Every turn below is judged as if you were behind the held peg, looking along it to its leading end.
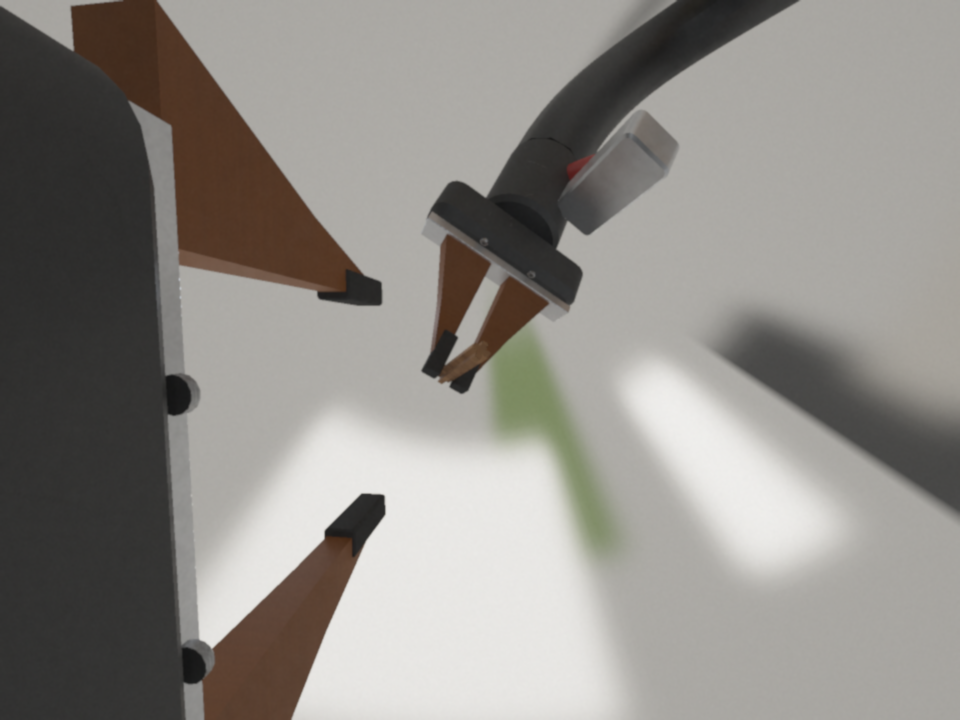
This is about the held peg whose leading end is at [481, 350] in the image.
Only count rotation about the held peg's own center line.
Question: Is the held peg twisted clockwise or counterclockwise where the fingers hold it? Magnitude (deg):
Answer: Counterclockwise, 4 degrees
